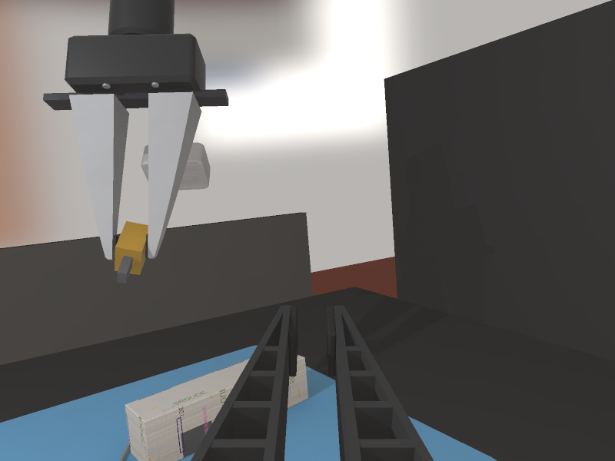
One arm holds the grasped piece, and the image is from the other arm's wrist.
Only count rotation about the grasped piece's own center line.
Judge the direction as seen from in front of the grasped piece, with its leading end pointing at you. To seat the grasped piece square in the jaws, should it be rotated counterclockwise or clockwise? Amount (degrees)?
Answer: 17 degrees counterclockwise
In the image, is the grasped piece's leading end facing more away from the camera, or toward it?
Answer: toward
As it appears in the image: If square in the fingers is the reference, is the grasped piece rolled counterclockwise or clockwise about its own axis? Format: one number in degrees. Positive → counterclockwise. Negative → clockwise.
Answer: -17
